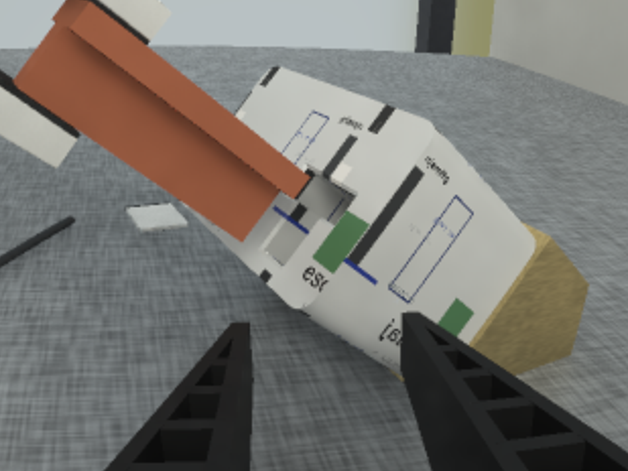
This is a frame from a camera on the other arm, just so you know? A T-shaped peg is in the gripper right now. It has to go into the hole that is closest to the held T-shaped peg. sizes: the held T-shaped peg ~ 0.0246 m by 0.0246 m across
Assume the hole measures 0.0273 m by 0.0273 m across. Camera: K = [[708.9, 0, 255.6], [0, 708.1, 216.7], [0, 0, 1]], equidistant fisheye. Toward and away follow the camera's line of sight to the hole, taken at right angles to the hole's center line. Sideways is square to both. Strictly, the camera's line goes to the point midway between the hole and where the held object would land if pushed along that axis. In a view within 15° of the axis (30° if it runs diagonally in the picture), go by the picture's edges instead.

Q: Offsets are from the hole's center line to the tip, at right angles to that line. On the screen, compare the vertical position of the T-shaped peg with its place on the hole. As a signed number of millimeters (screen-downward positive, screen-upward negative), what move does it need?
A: -2 mm

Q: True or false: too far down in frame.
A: True
